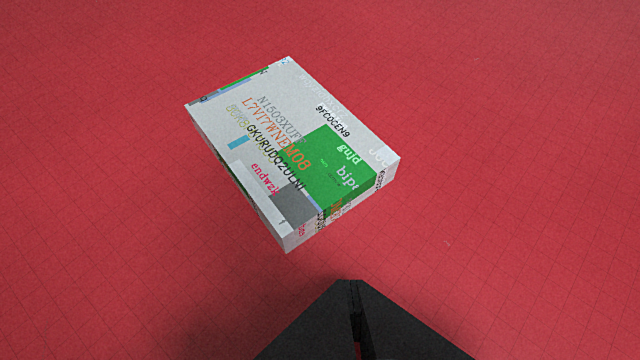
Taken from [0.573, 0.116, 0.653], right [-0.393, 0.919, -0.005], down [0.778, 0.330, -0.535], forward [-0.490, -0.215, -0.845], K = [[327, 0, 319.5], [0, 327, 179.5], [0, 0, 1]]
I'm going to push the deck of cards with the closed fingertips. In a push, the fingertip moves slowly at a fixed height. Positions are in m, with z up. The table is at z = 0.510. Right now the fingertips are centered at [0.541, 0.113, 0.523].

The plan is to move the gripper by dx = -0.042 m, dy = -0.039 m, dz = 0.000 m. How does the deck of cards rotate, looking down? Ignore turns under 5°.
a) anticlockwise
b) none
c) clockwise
b
